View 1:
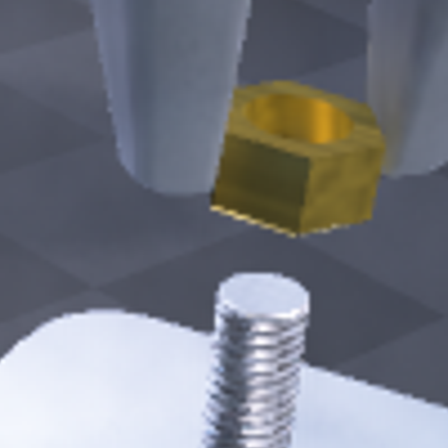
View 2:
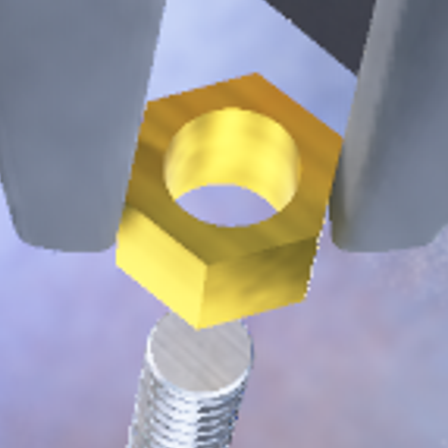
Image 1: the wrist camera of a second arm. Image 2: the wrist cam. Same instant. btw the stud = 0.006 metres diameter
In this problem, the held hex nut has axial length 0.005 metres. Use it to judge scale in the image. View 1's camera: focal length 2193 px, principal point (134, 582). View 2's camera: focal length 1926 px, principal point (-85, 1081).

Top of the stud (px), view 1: (264, 293)
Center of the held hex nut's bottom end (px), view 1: (284, 196)
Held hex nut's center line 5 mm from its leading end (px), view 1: (298, 119)
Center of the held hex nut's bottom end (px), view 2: (221, 239)
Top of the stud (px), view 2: (201, 348)
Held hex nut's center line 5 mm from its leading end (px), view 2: (232, 168)
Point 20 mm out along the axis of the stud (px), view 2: (266, 69)
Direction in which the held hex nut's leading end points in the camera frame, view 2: [0.05, 0.26, 0.97]
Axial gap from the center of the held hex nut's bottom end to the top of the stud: 7.3 mm
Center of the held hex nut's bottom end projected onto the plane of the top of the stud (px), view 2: (200, 329)
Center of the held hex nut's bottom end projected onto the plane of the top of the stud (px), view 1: (271, 302)

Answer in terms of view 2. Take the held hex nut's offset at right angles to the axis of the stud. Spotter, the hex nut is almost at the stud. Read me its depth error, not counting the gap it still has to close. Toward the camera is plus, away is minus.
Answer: -1.1 mm

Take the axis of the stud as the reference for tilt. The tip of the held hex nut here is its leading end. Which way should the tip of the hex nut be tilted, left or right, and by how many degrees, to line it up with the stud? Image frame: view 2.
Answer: Left, 3 degrees

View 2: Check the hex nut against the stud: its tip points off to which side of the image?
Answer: Right
